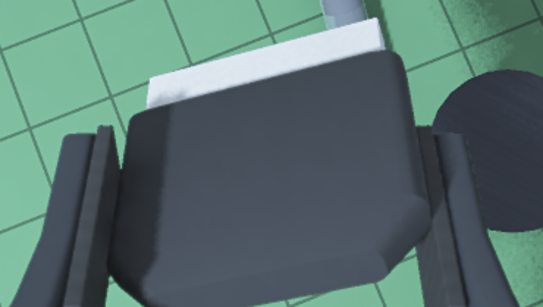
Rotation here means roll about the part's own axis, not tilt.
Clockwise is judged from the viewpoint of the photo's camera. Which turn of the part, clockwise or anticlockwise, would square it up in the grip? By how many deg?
18° clockwise
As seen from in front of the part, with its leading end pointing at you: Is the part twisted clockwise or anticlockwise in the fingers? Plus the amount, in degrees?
18° clockwise
